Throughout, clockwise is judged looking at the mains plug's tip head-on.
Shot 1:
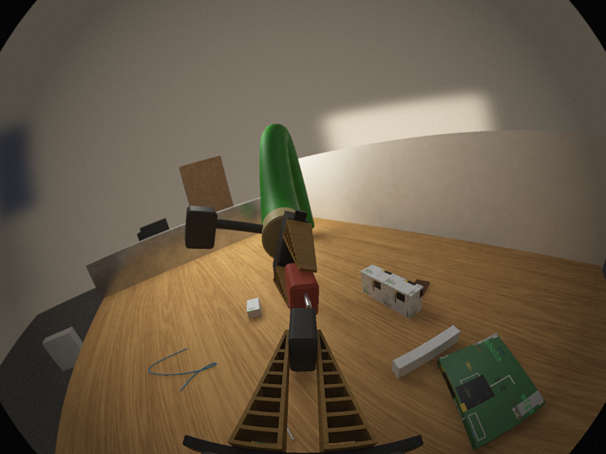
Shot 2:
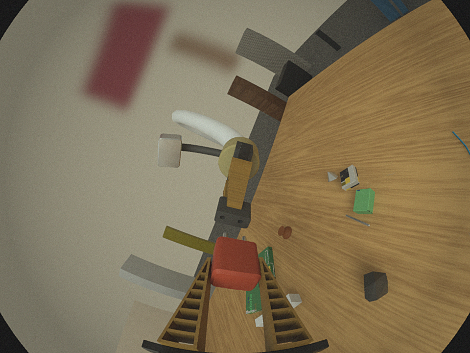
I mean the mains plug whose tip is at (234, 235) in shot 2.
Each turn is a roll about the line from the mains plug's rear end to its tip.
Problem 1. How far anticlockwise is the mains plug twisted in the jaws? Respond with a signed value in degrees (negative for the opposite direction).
15
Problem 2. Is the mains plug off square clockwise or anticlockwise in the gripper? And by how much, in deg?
15° anticlockwise
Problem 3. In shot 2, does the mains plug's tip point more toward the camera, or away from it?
Away
